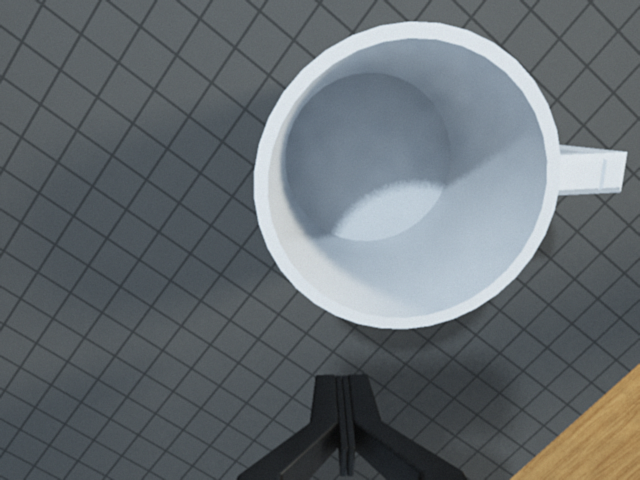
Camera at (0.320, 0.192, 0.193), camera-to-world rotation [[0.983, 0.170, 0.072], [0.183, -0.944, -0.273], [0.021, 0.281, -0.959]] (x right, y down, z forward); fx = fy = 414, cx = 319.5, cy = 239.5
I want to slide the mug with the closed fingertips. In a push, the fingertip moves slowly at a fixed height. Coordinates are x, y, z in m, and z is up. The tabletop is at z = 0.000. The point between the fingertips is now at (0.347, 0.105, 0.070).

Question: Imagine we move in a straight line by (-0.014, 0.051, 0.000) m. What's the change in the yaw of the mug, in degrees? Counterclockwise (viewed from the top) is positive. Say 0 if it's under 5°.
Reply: -15

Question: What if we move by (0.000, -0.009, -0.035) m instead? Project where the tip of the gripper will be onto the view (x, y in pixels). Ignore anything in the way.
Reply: (330, 354)

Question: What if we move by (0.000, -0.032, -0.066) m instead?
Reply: (320, 361)
